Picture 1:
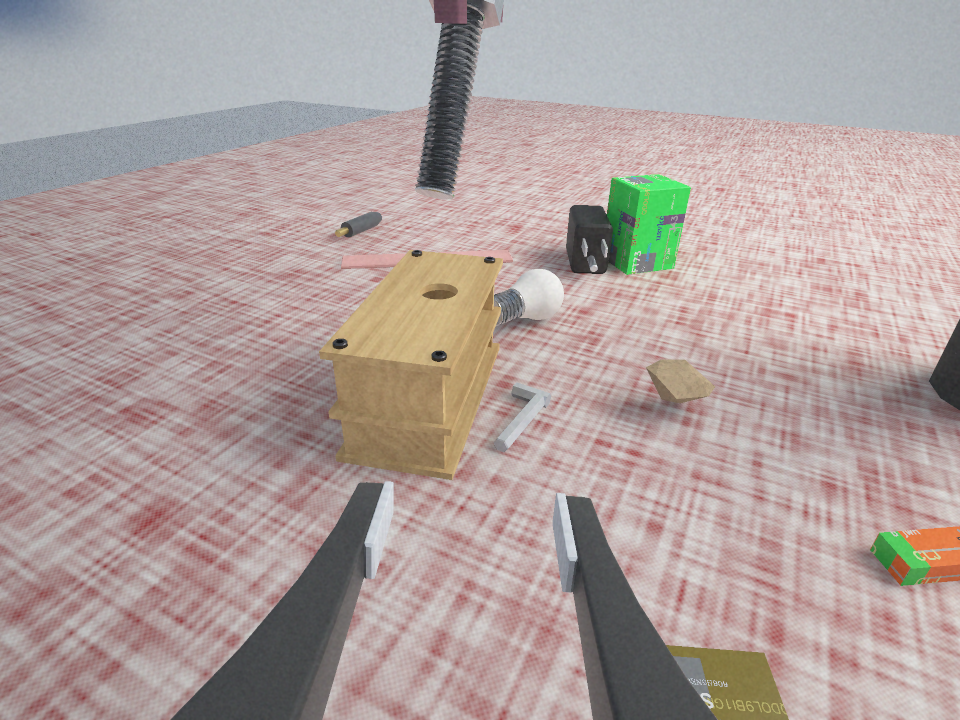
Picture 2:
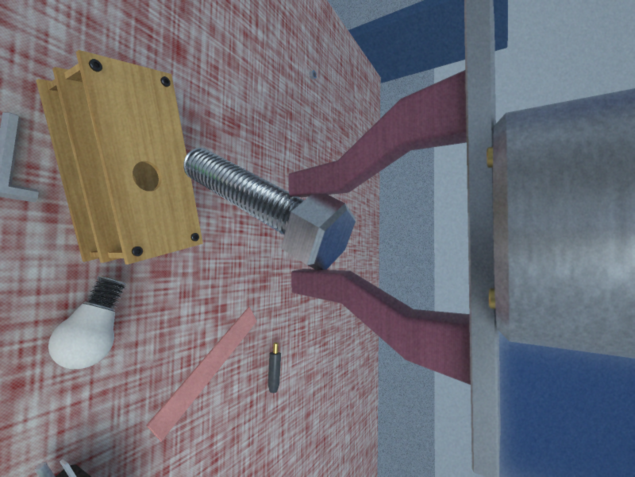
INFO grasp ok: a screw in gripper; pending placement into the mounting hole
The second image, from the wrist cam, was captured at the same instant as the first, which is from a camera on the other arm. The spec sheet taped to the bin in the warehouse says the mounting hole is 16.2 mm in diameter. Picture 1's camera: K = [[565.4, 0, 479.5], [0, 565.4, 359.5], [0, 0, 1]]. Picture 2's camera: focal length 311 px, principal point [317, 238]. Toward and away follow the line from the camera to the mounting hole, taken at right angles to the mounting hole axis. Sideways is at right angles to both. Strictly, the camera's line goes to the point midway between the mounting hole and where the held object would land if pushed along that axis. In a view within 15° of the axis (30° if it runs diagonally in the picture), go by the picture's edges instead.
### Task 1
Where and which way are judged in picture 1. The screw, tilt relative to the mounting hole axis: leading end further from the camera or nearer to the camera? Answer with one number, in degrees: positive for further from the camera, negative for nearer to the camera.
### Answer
-25.4
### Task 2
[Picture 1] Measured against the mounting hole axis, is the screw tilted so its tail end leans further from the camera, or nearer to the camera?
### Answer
Further
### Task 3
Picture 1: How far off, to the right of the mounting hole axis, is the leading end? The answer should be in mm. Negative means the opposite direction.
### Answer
-0.8
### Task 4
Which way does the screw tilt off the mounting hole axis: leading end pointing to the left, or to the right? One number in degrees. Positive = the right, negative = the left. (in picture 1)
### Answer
-11.1
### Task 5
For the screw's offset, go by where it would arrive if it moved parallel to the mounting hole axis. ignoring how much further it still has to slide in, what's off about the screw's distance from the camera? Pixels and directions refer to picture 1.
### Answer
it's too close
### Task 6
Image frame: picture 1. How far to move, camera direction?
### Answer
1.3 mm away from the camera.
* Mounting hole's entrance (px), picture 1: [439, 291]
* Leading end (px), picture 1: [434, 194]
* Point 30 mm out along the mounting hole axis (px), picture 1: [437, 222]
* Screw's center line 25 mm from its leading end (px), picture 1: [445, 128]
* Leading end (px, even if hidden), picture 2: [197, 163]
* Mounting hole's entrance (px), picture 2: [147, 176]
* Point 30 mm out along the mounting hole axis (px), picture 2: [182, 169]
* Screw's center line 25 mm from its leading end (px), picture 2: [232, 182]
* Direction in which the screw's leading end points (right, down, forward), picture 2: [-0.78, -0.45, 0.44]
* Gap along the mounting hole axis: 41.2 mm
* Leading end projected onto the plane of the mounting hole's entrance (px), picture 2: [148, 173]
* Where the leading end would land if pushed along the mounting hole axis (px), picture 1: [437, 292]
